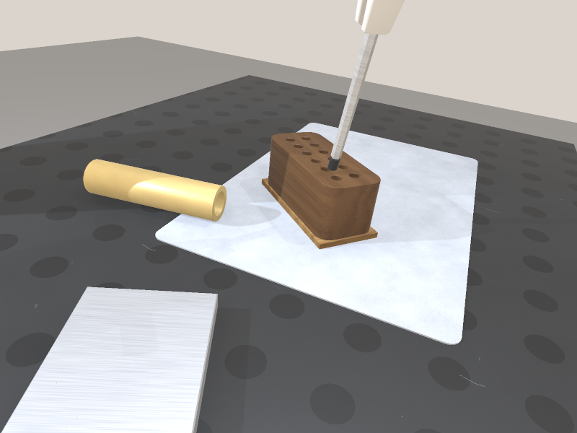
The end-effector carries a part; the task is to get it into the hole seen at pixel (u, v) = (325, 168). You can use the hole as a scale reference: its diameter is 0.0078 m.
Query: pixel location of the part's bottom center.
(332, 168)
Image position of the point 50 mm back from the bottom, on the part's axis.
(350, 107)
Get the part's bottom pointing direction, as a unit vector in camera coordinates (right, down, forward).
[-0.15, 0.67, 0.73]
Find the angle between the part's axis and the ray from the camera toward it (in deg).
51.3°
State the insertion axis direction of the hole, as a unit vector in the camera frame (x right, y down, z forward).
[-0.09, 0.86, 0.51]
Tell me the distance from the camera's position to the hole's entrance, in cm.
30.5 cm
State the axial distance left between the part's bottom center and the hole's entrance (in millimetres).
3.0 mm
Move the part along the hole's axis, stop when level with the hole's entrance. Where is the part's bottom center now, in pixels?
(331, 172)
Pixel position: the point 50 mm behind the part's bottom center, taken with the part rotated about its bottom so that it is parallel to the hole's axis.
(343, 98)
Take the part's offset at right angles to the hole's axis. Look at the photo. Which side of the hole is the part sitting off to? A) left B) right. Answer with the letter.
B
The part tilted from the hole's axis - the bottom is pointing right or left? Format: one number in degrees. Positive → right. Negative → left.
-5.6
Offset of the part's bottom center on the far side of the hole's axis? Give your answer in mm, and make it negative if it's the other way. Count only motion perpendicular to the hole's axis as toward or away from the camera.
-4.7
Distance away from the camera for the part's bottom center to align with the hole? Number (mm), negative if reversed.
4.7
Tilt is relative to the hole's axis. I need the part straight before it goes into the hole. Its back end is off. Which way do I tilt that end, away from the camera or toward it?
Away from the camera.
